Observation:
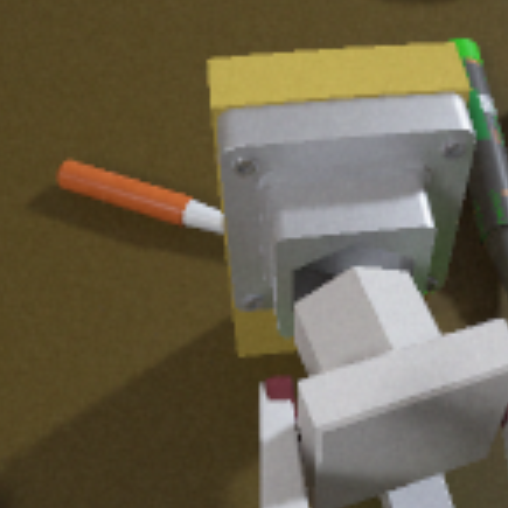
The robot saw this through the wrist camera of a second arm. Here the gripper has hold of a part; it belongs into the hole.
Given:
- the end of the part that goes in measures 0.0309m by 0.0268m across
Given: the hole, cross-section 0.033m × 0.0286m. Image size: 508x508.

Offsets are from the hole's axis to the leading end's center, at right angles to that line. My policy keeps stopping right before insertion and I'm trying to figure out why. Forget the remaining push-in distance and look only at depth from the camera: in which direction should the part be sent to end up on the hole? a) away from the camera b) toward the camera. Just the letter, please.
a
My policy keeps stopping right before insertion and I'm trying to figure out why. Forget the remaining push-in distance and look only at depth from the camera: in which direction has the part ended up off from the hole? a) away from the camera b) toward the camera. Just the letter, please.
b
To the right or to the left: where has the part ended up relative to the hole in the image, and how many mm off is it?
To the left, 1.4 mm
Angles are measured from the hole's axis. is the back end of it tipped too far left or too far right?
right
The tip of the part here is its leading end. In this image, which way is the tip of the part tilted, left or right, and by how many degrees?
Left, 12.3 degrees
